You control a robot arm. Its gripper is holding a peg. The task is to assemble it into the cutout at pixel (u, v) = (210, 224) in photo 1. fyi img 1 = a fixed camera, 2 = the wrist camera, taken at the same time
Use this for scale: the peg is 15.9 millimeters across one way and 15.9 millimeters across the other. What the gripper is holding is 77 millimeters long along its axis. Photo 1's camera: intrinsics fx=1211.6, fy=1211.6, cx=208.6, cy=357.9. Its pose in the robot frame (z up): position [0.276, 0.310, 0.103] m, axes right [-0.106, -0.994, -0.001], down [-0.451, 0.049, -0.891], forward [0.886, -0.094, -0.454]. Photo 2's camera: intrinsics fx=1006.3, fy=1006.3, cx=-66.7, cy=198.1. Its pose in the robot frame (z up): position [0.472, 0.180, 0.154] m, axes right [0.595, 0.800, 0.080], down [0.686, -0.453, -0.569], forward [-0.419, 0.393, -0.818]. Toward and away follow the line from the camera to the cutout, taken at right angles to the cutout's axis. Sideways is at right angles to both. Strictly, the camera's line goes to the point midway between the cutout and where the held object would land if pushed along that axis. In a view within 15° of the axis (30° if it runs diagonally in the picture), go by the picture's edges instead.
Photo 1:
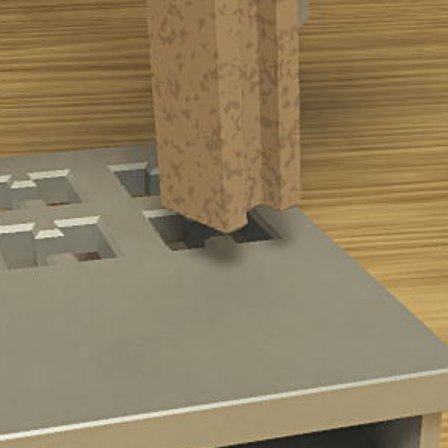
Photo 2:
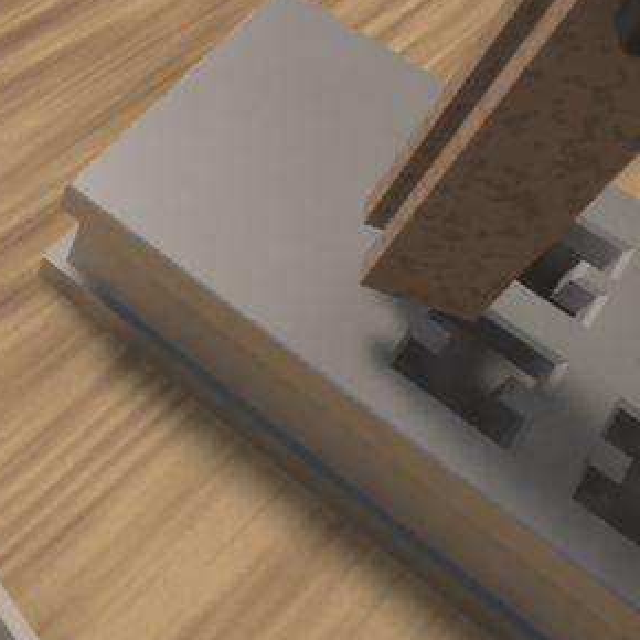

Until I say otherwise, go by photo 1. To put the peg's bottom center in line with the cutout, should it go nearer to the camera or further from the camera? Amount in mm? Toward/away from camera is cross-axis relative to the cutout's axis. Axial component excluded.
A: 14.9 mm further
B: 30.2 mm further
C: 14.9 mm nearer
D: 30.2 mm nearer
A
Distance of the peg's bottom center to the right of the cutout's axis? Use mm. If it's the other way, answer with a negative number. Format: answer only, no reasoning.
+3.4
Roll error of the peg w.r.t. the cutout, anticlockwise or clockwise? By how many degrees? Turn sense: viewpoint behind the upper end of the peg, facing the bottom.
anticlockwise, 23°
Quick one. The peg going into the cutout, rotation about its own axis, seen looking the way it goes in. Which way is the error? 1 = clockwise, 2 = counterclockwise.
2
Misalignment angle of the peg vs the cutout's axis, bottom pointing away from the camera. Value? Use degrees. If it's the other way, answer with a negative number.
+3
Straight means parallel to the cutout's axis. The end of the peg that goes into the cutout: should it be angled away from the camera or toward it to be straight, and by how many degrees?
Toward the camera, 3°
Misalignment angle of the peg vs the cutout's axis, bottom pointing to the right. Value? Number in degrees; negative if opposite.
+3
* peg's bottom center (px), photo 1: x=230, y=207
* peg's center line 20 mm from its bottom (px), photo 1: x=225, y=86
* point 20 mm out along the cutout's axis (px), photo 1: x=210, y=112
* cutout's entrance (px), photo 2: x=478, y=362
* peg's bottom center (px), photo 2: x=414, y=262
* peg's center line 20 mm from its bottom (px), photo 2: x=488, y=172
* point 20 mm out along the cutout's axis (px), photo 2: x=559, y=294
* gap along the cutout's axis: 8.5 mm
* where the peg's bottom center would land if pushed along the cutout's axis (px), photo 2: x=388, y=292
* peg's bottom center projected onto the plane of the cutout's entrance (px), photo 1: x=230, y=256
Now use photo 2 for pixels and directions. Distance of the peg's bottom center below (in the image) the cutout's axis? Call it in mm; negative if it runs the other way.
-15.3
